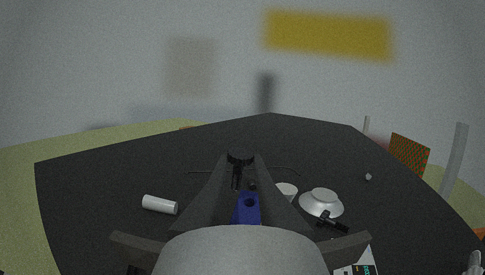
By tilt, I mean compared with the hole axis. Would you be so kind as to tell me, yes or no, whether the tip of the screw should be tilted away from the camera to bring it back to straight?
Yes
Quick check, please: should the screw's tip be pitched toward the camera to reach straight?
No
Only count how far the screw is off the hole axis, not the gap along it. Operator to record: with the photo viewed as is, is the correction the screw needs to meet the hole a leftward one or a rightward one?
Rightward
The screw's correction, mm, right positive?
14.6 mm
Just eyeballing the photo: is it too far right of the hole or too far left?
It's too far left.
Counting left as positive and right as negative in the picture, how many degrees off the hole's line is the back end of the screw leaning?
-8°
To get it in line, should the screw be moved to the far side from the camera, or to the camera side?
To the camera side, 8.7 mm.
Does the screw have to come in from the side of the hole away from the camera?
Yes
